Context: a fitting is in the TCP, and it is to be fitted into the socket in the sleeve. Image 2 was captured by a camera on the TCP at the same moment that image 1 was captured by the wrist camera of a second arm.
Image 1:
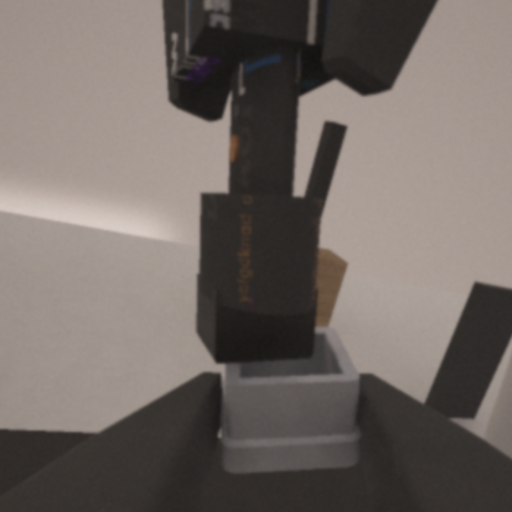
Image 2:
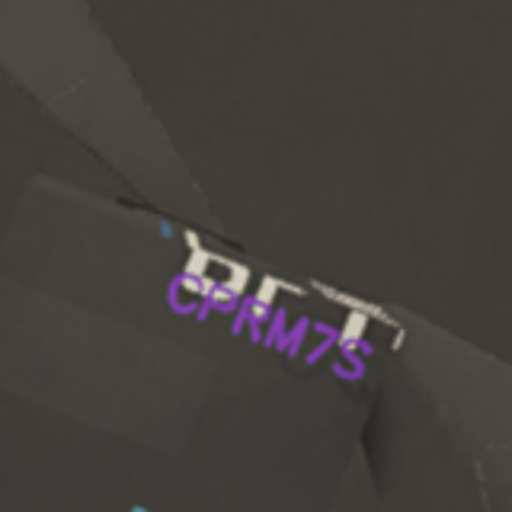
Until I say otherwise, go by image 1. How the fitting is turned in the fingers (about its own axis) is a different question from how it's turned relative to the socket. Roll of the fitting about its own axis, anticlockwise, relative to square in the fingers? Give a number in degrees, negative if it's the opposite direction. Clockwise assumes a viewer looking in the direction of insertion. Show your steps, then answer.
Across its tip, its midline runs from x=206, y=349 to x=293, y=345
Square in the fingers, that would run from x=213, y=354 to x=284, y=340
So it's rolled about 21° clockwise
=> -21

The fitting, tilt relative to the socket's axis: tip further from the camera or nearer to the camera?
Nearer

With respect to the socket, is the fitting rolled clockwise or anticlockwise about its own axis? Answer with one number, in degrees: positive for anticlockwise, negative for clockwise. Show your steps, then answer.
Across its tip, its midline runs from x=206, y=349 to x=293, y=345
Matched to the socket, that would run from x=205, y=346 to x=295, y=348
So it's rolled about 13° anticlockwise
=> 13

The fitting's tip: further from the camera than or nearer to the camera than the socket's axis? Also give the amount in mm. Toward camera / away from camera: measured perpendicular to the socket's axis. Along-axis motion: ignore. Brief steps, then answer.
Tip at x=251, y=347, socket at x=286, y=352
Gap along the axis ≈ 2.6 mm
Pushed straight in, it lands at x=251, y=356
Its miss has a component of 4.0 px nearer to the camera
Scale that way ≈ 1.76 px/mm
Offset = 4.0 / 1.76 = 2.3 mm
=> 2.3 mm nearer

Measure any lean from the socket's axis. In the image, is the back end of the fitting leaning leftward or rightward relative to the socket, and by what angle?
Rightward, 3°

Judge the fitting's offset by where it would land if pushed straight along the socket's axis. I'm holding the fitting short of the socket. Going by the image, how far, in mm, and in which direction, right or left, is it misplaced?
8.9 mm, left
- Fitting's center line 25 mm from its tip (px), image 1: x=255, y=246
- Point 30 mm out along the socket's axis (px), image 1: x=288, y=237
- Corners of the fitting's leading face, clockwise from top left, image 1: x=198, y=336, x=278, y=333, x=310, y=358, x=216, y=364
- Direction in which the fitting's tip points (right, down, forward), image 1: [-0.05, 0.97, 0.22]
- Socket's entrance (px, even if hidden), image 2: x=134, y=323
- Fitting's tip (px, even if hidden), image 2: x=154, y=278
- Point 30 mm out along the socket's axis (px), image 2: x=114, y=340
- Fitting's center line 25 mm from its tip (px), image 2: x=155, y=306
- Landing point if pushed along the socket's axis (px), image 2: x=156, y=278

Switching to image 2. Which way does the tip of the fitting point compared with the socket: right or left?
Left

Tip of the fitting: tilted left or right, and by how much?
Left by 5°
